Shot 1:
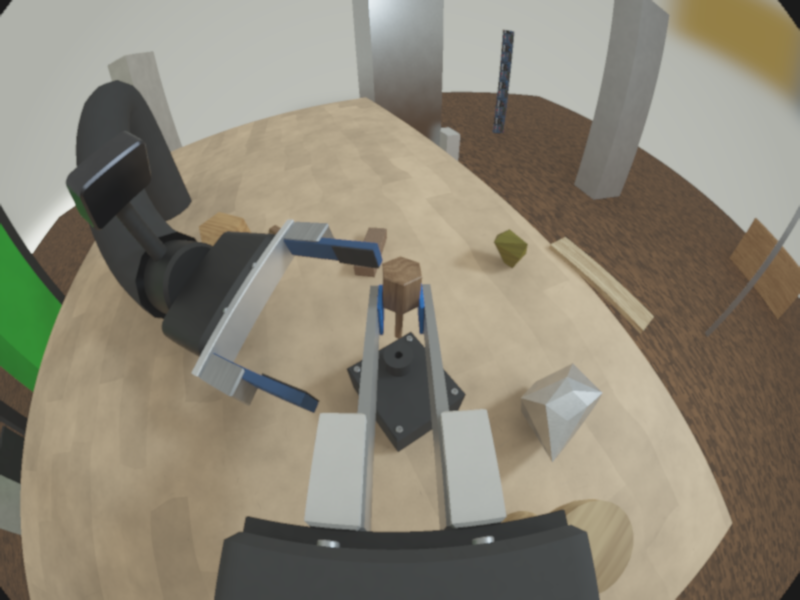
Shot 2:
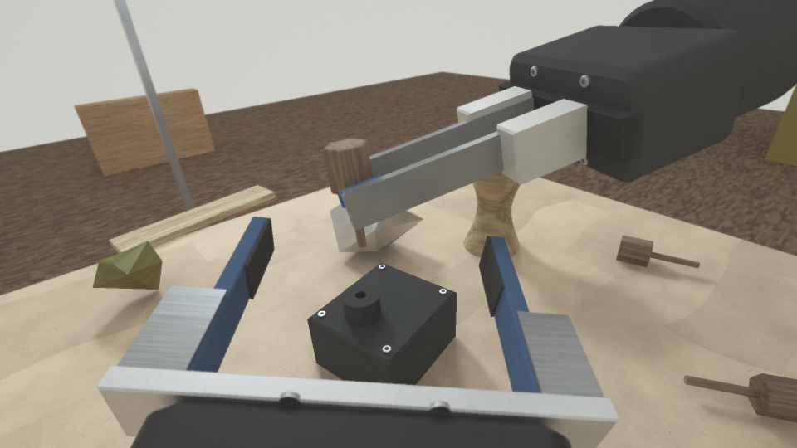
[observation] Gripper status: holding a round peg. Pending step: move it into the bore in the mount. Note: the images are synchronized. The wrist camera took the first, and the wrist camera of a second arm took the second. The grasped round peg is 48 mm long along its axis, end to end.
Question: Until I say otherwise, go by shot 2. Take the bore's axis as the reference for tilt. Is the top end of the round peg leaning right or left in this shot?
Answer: Left.
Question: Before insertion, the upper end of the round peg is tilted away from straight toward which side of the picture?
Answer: Left
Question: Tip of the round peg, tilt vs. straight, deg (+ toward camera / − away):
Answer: 2.7°
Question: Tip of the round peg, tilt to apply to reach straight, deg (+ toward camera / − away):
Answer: -2.7°
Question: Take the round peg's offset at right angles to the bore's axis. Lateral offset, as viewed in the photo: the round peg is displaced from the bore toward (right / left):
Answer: Right
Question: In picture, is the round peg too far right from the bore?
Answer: Yes
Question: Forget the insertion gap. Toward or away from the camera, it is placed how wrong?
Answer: Too far away from the camera
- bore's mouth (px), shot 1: (398, 354)
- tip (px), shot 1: (398, 335)
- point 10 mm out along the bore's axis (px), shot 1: (398, 346)
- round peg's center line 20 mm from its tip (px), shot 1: (399, 311)
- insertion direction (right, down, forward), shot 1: [0.03, 0.64, 0.77]
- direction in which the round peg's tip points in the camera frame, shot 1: [-0.03, 0.67, 0.74]
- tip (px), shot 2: (362, 245)
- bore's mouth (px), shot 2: (360, 294)
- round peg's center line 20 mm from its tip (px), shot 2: (355, 206)
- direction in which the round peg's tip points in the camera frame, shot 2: [0.10, 0.89, 0.45]
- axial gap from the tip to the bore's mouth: 27 mm
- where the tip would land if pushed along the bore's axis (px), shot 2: (367, 292)
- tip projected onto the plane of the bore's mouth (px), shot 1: (399, 359)
